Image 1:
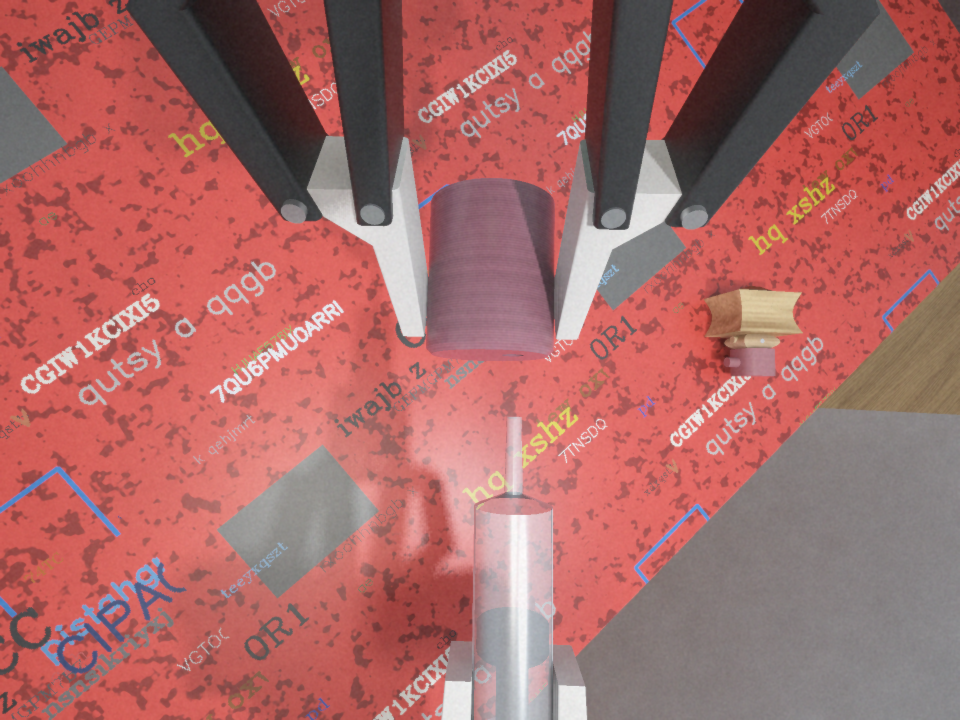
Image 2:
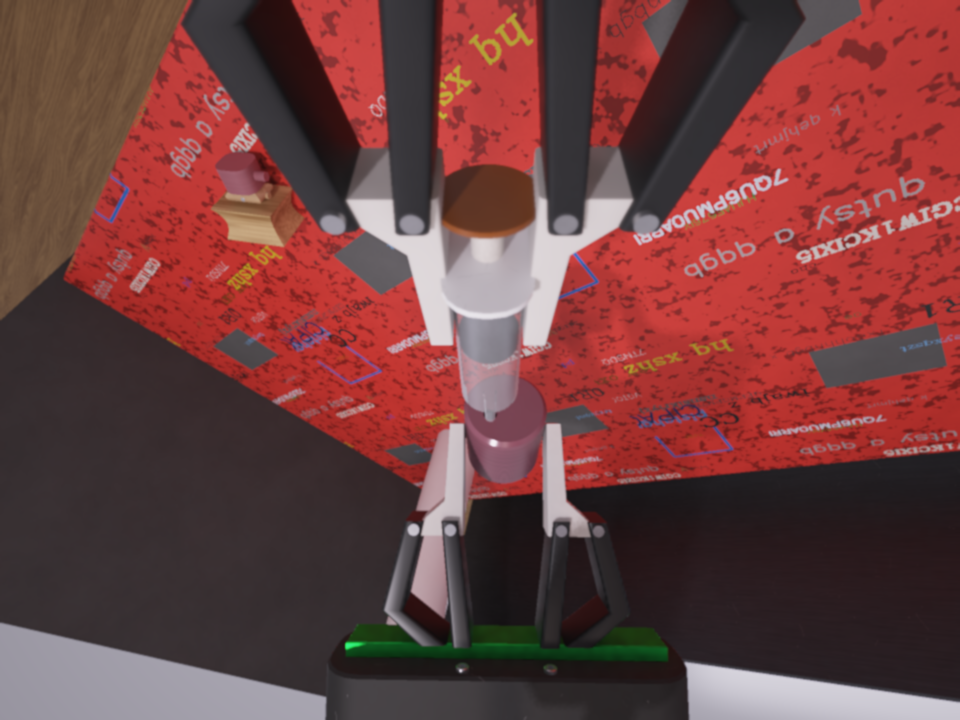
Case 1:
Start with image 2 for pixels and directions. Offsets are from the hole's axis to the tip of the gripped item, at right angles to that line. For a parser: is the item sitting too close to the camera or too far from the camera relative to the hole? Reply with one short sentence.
It is too close to the camera.
